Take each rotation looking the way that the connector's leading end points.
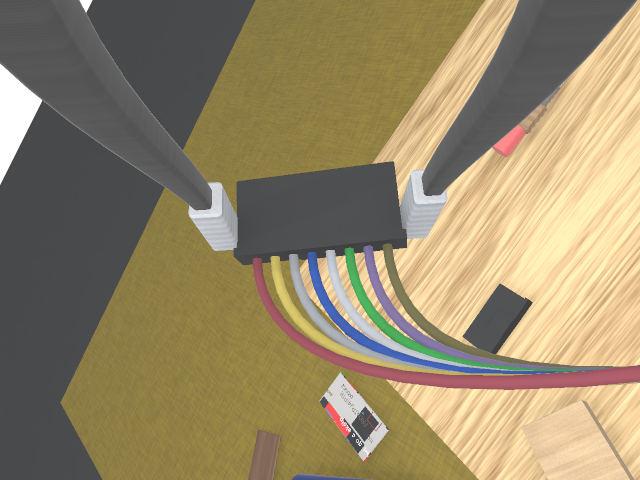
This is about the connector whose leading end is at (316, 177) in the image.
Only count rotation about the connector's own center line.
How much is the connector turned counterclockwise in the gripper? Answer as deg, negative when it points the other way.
+8
